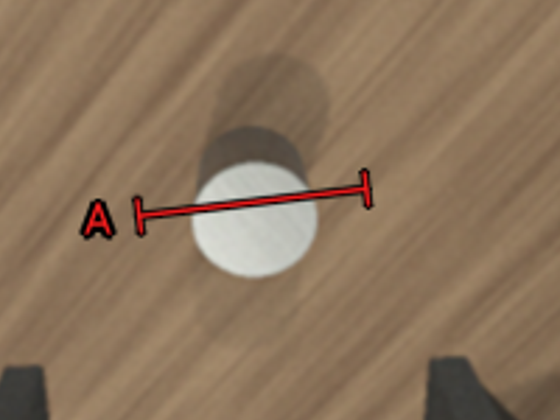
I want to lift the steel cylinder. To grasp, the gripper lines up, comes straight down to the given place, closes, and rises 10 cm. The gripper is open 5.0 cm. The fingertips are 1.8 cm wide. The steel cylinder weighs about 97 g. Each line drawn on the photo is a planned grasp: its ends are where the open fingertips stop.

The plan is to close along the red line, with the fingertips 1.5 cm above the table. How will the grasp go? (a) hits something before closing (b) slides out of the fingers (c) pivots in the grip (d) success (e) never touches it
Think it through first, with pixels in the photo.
Open fingertips: [139, 216] and [366, 188]
Way in: clear.
The fingers overlap it by 0.9 cm from their tips.
Width at the pads: 2.4 cm
Once gripped, the pads press on it head-on.
Weight: about 97 g
Center of mass: [252, 197], 0.0 cm horizontally from the middle of where it's gripped
The pads can hold that.
Answer: d
